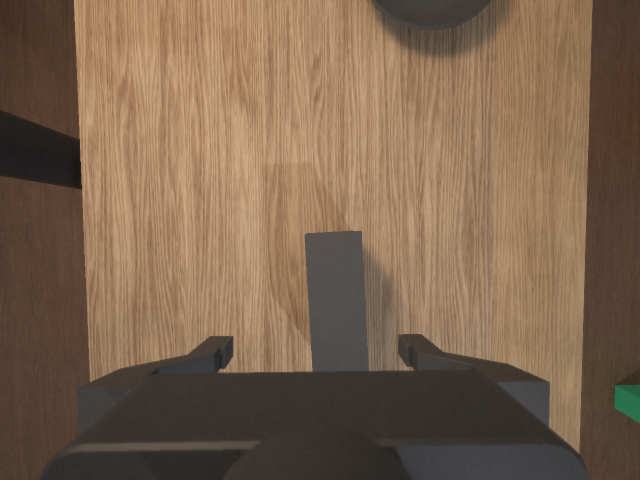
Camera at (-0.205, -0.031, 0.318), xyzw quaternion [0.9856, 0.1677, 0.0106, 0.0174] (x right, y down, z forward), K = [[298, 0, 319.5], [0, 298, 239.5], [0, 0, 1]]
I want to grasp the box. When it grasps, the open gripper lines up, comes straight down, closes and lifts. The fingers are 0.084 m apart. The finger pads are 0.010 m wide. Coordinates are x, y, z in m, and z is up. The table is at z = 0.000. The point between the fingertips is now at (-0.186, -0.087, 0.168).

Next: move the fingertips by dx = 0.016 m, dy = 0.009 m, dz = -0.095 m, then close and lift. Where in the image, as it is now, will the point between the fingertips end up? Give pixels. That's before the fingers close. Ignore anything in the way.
(337, 296)

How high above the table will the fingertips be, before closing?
0.073 m

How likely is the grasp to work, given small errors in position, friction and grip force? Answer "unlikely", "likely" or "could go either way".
unlikely

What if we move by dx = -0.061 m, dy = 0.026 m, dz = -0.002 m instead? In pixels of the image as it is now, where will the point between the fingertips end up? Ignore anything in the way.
(219, 257)

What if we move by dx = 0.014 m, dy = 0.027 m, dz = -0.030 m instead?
(351, 291)

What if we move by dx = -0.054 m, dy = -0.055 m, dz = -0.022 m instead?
(197, 388)

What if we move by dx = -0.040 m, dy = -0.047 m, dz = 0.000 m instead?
(211, 406)

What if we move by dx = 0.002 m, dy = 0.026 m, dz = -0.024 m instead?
(333, 289)

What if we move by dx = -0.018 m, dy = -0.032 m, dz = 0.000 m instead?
(263, 391)

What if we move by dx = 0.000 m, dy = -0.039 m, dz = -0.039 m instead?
(296, 377)
